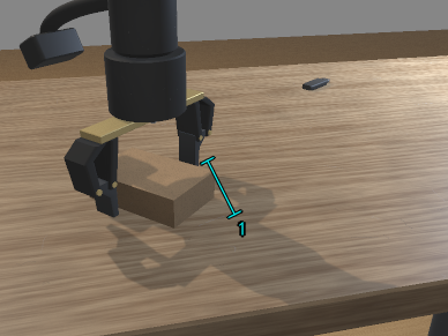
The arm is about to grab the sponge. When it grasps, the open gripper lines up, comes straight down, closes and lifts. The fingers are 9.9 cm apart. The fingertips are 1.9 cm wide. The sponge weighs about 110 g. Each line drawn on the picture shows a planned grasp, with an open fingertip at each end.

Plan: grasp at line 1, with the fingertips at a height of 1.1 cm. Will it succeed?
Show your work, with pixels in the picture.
Open fingertips: [207, 160] and [234, 214]
Way in: clear.
The fingers overlap it by 1.5 cm from their tips.
They meet a corner or a slope.
That's too steep for friction to hold.
Answer: No
